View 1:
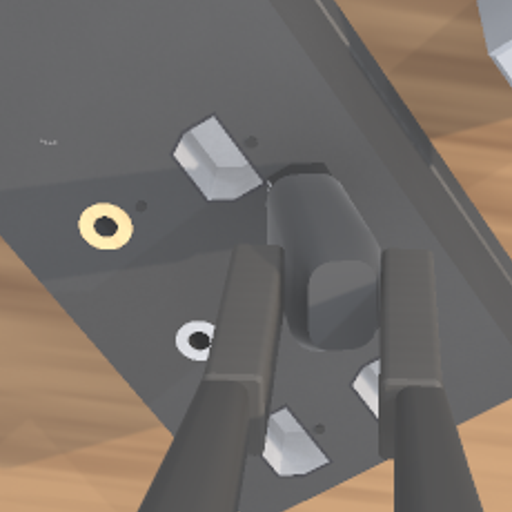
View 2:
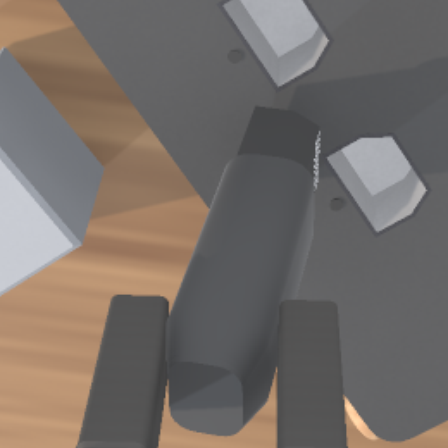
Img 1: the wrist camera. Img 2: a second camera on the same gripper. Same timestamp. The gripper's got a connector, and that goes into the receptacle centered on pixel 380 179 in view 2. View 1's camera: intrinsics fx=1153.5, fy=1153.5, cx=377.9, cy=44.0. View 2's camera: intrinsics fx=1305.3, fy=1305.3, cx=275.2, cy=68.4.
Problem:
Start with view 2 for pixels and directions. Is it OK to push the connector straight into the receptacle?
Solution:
No. Swing the connector's rear end 13 degrees to the right and 12 degrees nearer to the camera, pivoting on its tip. Twist it 34 degrees anticlockwise, as seen from its rear end. Shift the connector 13.5 mm to the right and 7.7 mm further from the camera. Then slide it straight in.
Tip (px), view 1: [296, 204]
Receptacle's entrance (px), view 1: [214, 163]
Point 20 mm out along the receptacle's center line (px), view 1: [197, 222]
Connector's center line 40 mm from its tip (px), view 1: [332, 283]
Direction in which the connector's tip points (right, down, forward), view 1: [-0.20, -0.14, 0.97]
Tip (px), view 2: [287, 148]
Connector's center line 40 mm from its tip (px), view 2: [222, 346]
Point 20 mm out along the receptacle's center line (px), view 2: [390, 244]
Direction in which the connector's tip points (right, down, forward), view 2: [0.21, -0.56, 0.80]
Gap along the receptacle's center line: 2.7 mm
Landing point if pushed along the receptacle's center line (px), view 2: [287, 140]
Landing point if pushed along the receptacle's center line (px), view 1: [297, 196]
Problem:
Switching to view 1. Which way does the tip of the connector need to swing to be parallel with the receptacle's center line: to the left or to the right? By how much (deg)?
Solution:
Right, 8 degrees
